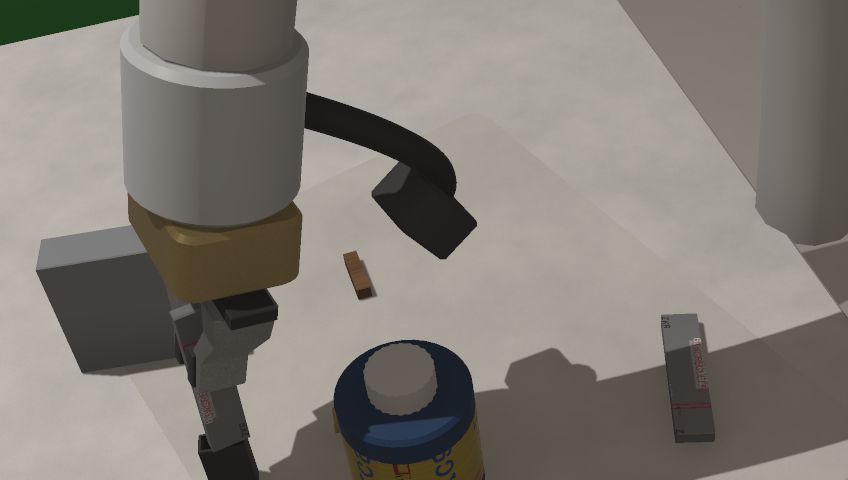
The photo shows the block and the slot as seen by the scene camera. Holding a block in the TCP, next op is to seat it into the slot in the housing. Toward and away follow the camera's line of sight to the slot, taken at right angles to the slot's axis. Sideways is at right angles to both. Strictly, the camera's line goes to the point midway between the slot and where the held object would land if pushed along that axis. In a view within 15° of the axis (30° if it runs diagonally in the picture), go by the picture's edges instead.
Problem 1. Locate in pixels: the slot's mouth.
[221, 440]
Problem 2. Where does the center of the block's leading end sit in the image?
[229, 441]
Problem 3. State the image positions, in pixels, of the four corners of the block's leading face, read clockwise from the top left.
[210, 444], [244, 430], [248, 437], [214, 452]
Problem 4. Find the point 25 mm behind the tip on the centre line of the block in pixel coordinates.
[217, 399]
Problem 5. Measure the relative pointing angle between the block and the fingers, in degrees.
13
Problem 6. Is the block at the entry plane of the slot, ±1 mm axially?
Yes
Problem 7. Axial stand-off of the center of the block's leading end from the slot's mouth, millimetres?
1.0 mm
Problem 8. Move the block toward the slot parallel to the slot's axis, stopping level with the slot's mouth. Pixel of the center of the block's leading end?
[230, 442]
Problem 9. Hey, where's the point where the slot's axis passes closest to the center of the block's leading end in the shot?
[220, 438]
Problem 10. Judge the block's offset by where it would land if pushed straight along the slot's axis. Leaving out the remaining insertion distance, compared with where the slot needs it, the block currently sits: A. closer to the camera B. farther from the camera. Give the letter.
A
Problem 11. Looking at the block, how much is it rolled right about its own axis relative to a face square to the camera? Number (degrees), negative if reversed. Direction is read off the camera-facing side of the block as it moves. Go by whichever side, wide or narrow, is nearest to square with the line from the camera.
9
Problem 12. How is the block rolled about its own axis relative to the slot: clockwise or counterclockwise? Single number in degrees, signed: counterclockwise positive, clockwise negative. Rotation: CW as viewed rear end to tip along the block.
22
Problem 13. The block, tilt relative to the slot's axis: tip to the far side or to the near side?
Near side
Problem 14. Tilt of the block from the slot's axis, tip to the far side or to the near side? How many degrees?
7° to the near side
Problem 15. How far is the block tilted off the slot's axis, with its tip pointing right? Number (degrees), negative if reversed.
-3
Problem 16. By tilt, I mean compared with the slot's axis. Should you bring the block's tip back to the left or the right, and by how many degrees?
The right, 3°
